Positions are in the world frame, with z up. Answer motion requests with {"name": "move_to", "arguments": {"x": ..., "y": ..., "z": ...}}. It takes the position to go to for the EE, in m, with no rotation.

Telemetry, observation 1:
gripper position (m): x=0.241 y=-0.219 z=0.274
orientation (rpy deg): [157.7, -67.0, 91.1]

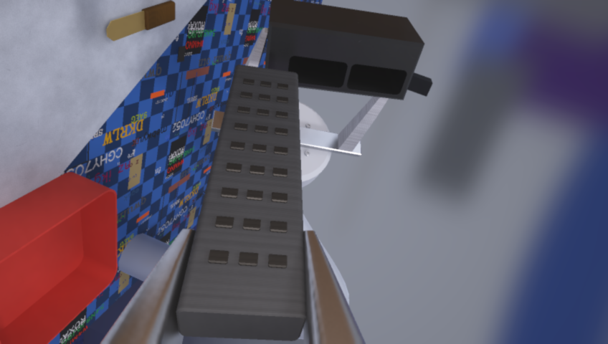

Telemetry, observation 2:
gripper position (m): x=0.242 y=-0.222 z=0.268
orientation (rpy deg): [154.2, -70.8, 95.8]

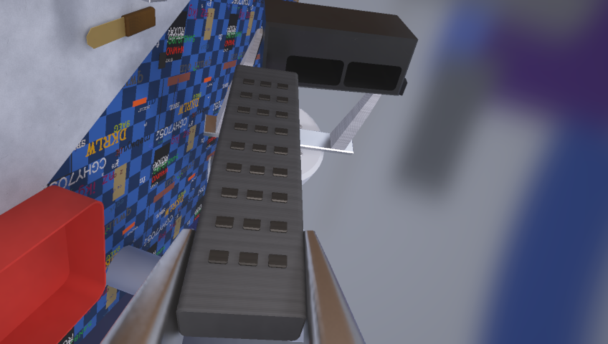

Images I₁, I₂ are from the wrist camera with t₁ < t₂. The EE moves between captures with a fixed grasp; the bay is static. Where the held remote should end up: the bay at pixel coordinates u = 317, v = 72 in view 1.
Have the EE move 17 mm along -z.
{"name": "move_to", "arguments": {"x": 0.242, "y": -0.222, "z": 0.251}}
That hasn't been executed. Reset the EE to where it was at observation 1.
{"name": "move_to", "arguments": {"x": 0.241, "y": -0.219, "z": 0.274}}
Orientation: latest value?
[154.2, -70.8, 95.8]
